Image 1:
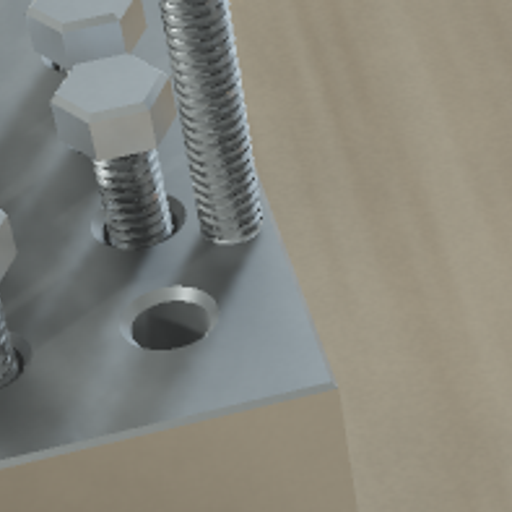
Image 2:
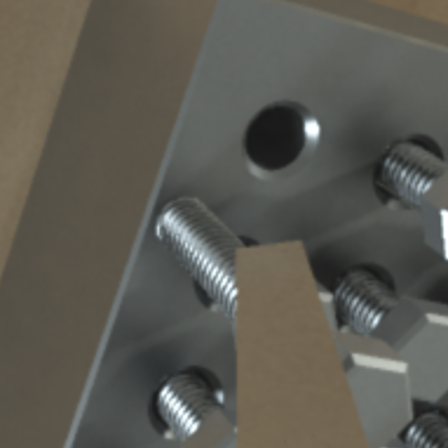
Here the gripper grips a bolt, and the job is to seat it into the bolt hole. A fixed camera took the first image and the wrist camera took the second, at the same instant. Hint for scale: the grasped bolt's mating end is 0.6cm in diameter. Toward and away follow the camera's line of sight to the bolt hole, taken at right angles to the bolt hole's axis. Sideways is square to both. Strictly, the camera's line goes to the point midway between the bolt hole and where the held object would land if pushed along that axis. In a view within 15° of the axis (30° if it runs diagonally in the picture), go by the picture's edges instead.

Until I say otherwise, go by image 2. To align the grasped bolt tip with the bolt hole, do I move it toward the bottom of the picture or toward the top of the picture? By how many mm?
Up, 13.0 mm

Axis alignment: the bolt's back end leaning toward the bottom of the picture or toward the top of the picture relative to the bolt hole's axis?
Down

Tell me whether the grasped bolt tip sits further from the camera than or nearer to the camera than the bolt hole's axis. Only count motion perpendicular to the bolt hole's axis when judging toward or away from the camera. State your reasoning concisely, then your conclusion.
Image 2: tip at [182, 222], bolt hole at [280, 141]
Image 1: tip at [232, 227], bolt hole at [169, 317]
Let g be the gap along the axis, d the offset away from image 2's camera, and s the offset downward in image 2
s ≈ 13.0 mm
In image 2 it looks -3.4 mm out along the axis: 0.55 g + 0.83 d - 0.07 s = -3.4
In image 1 it looks 6.9 mm out along the axis: 0.8 g + 0.21 d + 0.57 s = 6.9
Solving: g = 0.2 mm, d = -3.1 mm
Final answer: Nearer
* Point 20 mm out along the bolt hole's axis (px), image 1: [128, 126]
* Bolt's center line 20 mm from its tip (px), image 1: [199, 33]
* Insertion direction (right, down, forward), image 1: [0.06, 0.69, 0.72]
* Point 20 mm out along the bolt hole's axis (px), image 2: [378, 210]
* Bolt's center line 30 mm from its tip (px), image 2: [313, 362]
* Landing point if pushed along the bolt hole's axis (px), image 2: [181, 221]
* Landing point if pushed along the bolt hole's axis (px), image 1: [232, 229]

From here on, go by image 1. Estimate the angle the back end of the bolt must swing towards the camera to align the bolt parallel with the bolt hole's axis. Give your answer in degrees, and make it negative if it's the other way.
2

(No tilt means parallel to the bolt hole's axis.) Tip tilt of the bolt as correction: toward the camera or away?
As correction, the tip should be tilted 2° away from the camera.

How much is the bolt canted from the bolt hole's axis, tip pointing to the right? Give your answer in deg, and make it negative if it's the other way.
-1
